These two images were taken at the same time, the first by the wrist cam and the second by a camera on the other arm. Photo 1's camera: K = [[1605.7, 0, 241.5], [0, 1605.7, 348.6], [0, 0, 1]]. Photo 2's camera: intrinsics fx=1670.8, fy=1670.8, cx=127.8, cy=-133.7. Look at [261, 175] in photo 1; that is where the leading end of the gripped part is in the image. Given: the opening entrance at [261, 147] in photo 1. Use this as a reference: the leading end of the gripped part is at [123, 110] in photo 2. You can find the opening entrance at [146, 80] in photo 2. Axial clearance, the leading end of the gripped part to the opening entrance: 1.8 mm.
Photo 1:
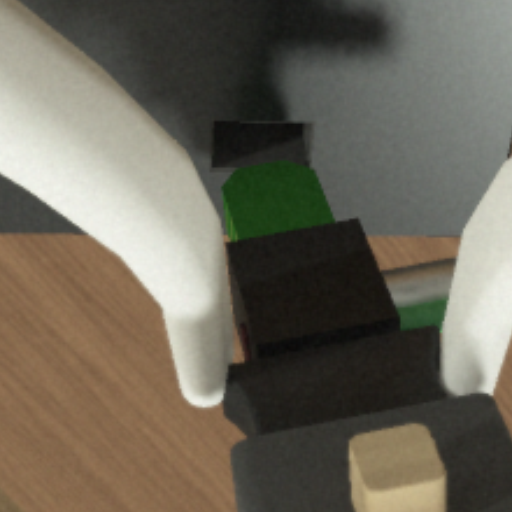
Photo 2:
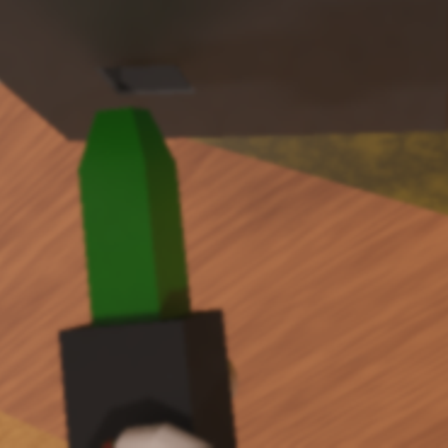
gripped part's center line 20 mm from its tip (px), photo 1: [317, 334]
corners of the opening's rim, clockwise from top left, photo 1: [213, 122], [312, 124], [307, 170], [211, 169]
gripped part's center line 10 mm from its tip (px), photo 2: [139, 274]
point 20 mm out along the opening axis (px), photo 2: [146, 417]
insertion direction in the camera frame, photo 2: [0.01, -0.94, 0.34]
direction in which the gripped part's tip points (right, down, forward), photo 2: [-0.10, -0.97, 0.21]
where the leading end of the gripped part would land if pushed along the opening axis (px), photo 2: [123, 81]
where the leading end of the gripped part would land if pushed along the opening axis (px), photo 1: [260, 161]
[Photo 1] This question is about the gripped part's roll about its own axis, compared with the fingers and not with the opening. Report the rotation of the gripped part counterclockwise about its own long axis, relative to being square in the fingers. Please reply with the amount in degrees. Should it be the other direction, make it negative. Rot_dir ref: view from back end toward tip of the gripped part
5
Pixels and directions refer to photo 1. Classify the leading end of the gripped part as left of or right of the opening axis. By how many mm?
0 mm
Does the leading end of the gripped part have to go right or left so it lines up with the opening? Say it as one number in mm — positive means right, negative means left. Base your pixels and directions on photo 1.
0
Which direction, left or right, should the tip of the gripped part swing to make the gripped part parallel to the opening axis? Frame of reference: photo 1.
right
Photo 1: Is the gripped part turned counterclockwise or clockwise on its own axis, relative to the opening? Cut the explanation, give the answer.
counterclockwise
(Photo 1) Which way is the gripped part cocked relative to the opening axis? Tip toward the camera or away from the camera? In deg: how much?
4° away
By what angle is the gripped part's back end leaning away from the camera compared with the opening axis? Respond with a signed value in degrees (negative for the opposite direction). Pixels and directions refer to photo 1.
-4
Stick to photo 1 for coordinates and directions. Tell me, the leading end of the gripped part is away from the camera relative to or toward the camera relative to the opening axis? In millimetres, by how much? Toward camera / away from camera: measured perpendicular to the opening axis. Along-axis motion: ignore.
1 mm away
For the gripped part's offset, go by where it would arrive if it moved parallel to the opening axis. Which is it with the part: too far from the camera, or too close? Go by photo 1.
Too far from the camera, 1 mm.
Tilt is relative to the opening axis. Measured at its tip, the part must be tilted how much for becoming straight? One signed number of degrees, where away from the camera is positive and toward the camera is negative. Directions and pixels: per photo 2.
+7°
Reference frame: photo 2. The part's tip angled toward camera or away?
toward
